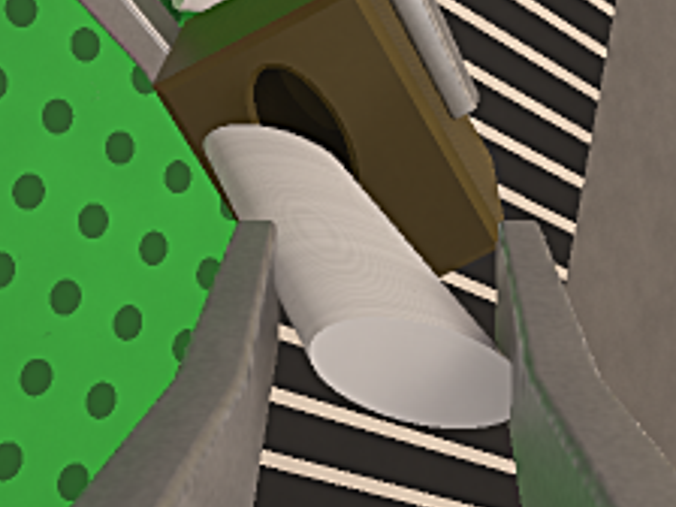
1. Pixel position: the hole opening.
[302, 136]
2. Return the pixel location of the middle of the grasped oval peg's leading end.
[276, 162]
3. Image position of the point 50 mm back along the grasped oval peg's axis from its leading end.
[361, 286]
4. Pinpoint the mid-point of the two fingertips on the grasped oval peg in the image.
[387, 283]
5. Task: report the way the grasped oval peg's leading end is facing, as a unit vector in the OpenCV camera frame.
[-0.26, -0.15, 0.96]
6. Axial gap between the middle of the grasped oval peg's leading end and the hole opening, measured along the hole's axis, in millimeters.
7.5 mm
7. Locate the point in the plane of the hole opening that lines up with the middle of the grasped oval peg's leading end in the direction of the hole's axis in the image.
[280, 143]
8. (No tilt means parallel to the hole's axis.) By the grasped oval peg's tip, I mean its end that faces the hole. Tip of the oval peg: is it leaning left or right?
Left.
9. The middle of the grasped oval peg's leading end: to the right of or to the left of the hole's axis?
Left
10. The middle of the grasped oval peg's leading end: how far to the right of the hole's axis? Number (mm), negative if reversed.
-3.0
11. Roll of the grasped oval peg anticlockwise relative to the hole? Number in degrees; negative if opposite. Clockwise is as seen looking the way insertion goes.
39
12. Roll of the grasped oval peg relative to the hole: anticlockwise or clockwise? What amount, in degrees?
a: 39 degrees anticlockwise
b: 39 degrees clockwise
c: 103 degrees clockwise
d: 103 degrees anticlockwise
a
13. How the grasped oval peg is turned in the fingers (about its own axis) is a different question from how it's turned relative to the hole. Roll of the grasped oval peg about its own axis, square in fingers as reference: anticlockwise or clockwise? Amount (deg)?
Clockwise, 21 degrees
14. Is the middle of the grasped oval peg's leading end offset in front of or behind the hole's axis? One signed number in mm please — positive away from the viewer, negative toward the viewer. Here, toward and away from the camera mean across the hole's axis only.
1.7
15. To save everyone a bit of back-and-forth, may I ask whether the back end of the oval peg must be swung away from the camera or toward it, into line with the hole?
Away
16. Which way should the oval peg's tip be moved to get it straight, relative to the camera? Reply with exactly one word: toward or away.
toward
